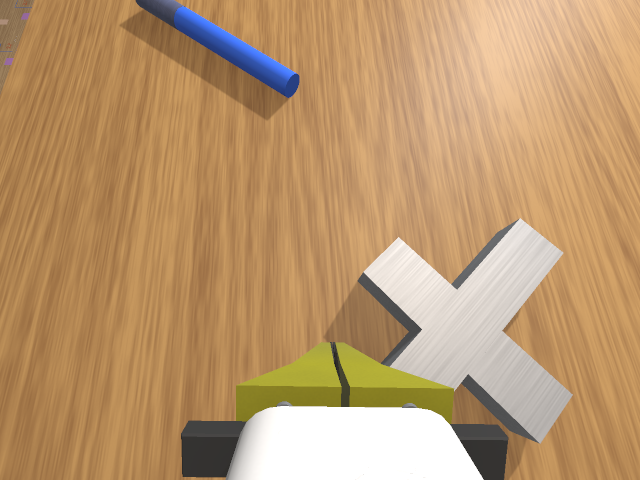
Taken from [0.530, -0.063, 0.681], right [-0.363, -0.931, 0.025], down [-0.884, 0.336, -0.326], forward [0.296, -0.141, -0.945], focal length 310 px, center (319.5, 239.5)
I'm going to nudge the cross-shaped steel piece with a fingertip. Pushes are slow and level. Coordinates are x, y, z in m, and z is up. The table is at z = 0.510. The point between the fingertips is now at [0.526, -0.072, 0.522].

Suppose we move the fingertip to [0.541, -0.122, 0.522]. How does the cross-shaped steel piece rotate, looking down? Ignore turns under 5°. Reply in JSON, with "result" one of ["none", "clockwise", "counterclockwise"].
{"result": "clockwise"}

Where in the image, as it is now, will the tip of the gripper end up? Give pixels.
[411, 282]

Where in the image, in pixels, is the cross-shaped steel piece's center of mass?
[452, 331]
